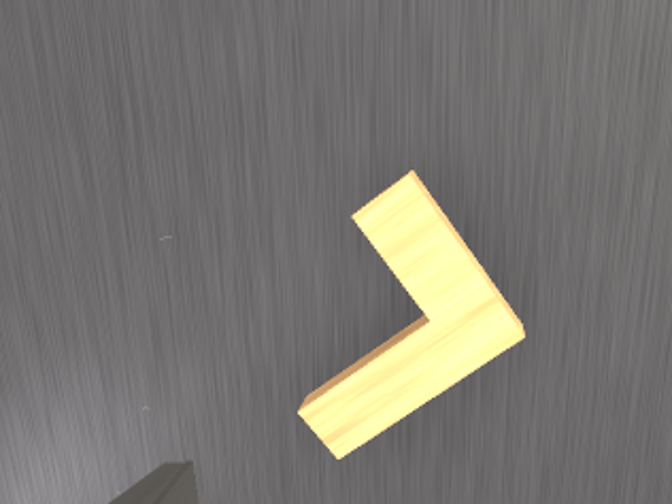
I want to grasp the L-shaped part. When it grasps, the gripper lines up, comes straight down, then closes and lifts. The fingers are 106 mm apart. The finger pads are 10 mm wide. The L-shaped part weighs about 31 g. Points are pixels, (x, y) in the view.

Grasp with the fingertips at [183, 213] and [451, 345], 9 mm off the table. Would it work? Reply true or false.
false
